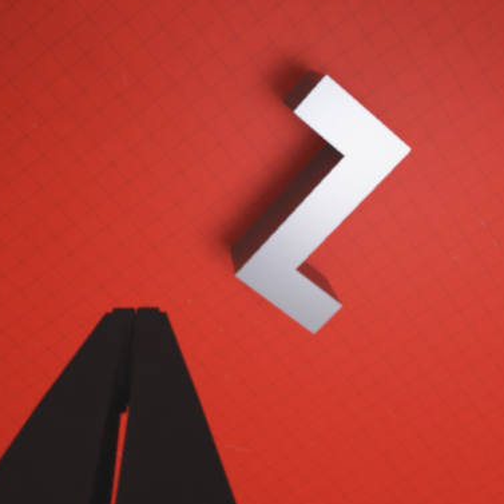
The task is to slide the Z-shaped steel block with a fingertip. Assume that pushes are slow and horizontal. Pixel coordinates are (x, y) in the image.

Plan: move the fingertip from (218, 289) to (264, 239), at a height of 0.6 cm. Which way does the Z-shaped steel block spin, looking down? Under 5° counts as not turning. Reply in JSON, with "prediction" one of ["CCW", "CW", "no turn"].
{"prediction": "no turn"}
